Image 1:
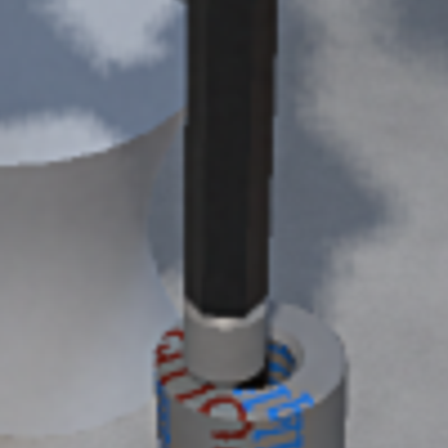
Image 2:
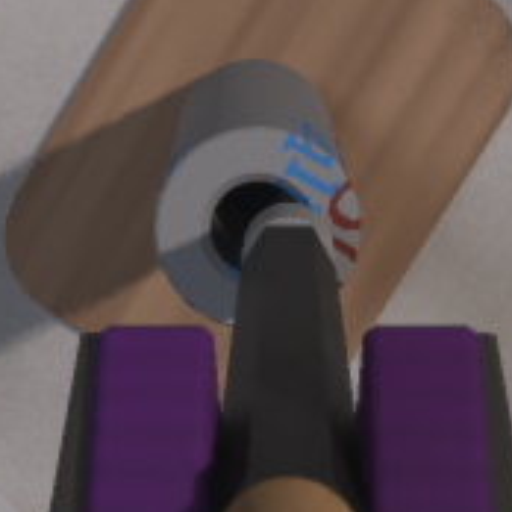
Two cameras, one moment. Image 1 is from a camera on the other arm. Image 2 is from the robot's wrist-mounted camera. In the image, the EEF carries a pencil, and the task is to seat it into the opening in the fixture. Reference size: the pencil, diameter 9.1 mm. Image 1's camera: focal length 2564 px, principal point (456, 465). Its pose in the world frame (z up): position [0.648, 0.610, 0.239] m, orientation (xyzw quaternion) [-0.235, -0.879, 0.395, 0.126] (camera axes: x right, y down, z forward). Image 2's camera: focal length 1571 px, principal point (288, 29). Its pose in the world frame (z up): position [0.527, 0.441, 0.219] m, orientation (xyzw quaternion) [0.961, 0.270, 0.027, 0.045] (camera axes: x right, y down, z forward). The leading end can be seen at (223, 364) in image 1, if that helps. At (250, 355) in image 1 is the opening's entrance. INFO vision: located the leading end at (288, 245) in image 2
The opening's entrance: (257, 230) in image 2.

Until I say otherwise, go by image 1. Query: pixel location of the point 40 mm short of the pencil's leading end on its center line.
(231, 52)

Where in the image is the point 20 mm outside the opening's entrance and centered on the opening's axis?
(247, 208)

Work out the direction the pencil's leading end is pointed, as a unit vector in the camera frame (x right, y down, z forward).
[-0.08, 0.76, 0.65]

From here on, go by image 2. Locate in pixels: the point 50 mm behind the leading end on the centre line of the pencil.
(288, 389)

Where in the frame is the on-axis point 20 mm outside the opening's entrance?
(259, 280)

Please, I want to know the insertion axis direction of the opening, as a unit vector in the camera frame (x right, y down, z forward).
[-0.03, -0.10, 0.99]

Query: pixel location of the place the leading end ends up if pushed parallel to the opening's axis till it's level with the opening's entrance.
(288, 244)

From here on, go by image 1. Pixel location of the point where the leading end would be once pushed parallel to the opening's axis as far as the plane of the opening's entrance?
(223, 366)

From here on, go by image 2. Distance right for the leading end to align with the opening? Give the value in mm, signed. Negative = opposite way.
-3.2

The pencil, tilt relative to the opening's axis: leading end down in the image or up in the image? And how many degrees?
down, 2°

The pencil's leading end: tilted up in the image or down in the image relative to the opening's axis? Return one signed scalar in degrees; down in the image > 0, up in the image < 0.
2

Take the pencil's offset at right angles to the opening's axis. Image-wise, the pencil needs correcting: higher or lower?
Higher
